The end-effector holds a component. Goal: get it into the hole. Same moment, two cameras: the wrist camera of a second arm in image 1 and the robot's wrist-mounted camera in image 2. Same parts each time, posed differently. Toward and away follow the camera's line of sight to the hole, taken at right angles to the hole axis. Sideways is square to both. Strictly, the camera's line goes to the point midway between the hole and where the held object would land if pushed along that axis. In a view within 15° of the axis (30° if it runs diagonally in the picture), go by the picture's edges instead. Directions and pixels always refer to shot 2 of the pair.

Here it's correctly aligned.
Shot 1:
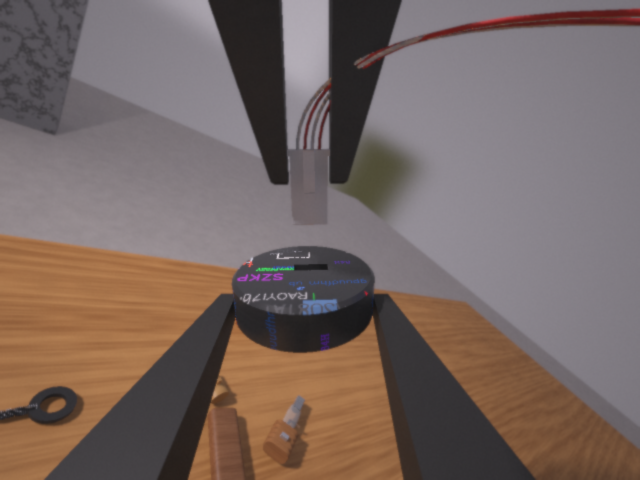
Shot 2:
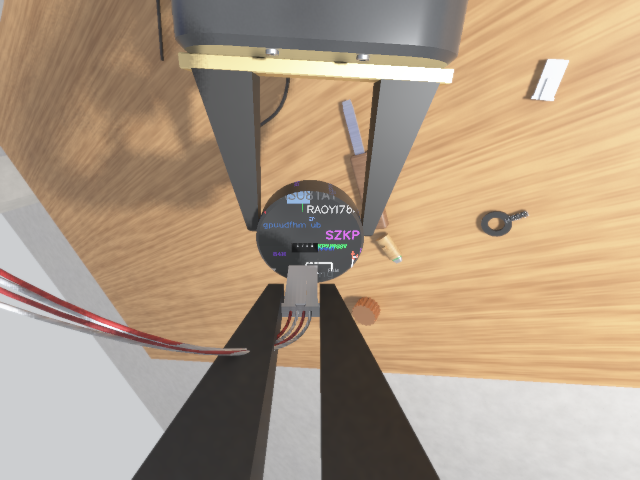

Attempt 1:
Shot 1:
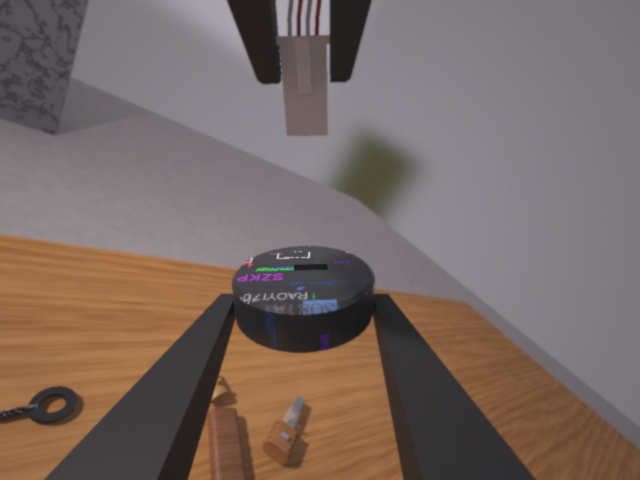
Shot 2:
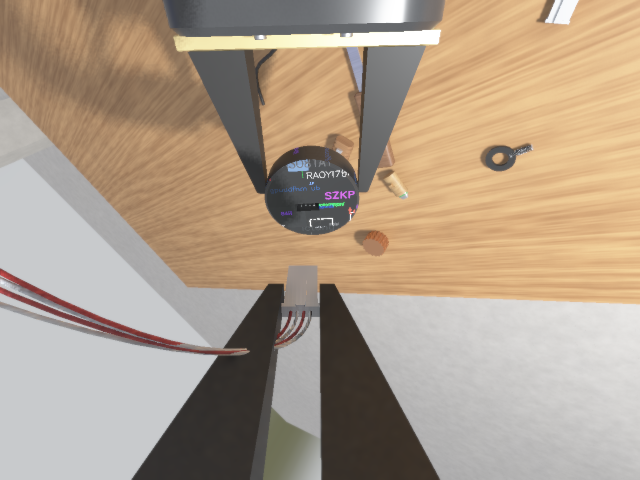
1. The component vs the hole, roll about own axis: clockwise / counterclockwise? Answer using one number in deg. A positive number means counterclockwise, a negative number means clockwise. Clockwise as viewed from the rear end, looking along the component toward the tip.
-4

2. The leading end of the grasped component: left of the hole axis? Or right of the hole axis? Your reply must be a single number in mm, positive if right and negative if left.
-0.5

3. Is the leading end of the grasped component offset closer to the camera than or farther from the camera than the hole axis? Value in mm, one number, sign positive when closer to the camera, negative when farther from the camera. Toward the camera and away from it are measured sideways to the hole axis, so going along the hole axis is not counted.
4.4

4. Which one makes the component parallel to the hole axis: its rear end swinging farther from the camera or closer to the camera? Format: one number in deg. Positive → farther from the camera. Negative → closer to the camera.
14

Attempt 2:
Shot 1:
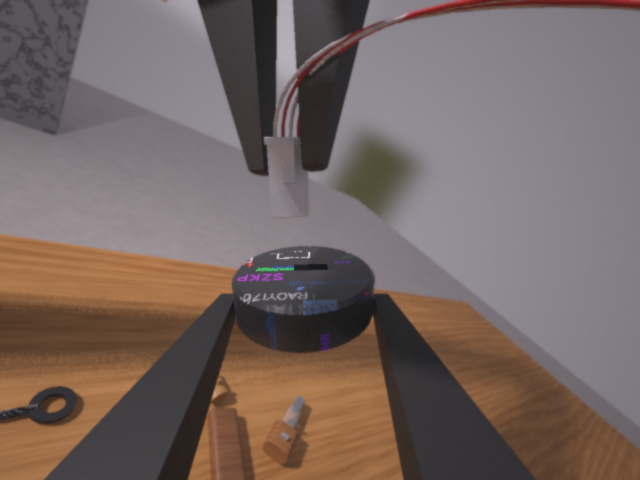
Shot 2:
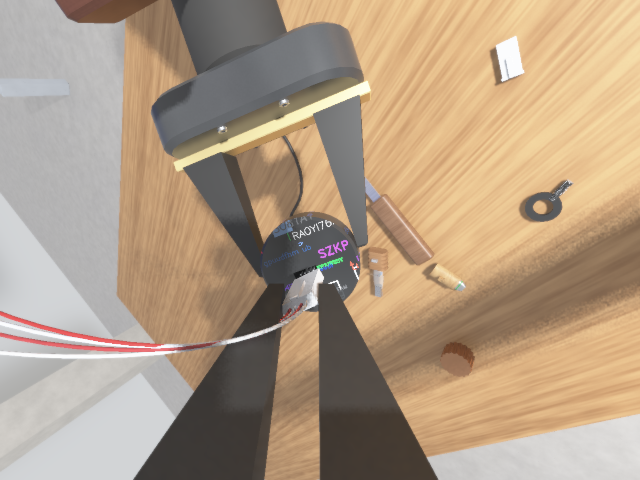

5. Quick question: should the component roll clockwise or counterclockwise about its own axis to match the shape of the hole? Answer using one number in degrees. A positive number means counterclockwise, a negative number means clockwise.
-6

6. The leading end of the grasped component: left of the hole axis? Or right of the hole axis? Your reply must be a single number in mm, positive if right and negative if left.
2.0

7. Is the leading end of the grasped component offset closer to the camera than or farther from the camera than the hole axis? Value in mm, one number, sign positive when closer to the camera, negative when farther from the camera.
8.0

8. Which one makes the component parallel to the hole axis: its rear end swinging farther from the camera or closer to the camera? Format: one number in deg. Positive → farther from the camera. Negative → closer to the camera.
0

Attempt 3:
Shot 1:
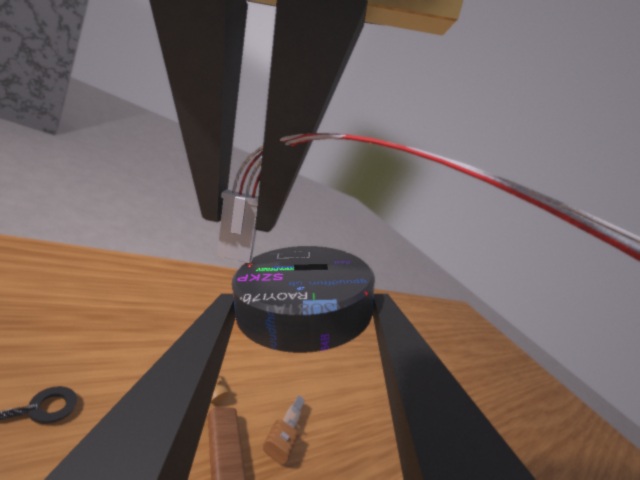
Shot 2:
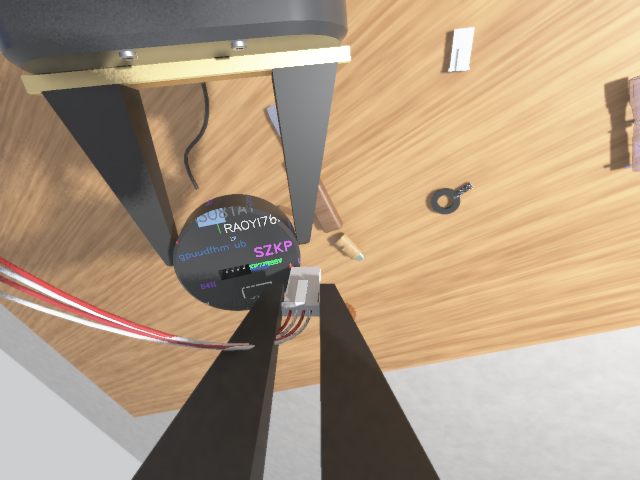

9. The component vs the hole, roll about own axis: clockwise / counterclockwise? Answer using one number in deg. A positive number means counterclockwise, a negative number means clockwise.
-5

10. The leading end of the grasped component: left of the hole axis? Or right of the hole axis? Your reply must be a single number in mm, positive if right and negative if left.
31.4

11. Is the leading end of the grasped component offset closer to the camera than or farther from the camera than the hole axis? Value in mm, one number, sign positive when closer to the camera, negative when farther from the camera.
-1.8

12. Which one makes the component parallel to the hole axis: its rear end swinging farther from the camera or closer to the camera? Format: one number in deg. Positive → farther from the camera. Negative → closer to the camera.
0
